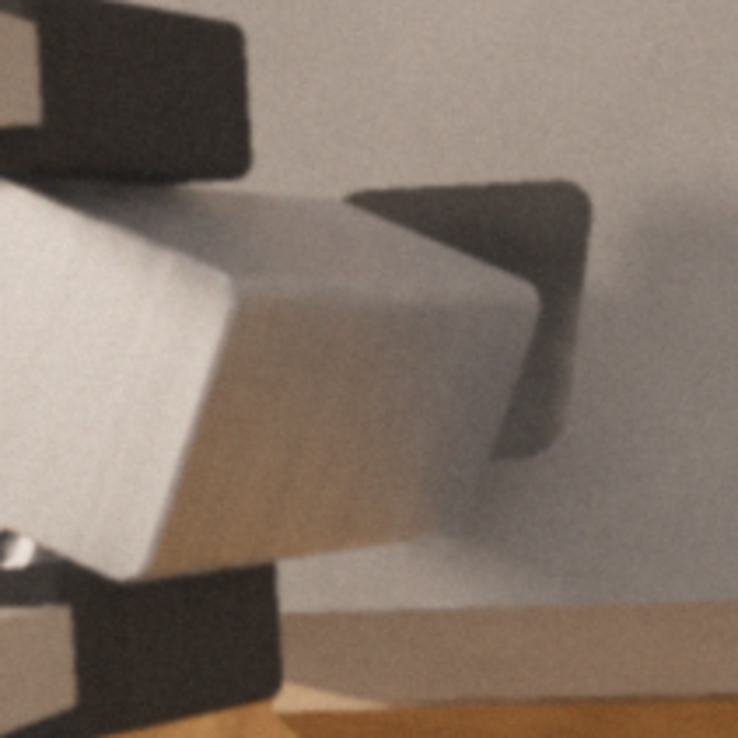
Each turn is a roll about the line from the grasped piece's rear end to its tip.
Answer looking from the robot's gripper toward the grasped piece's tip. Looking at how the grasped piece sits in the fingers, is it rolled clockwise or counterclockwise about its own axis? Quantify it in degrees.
clockwise, 25°
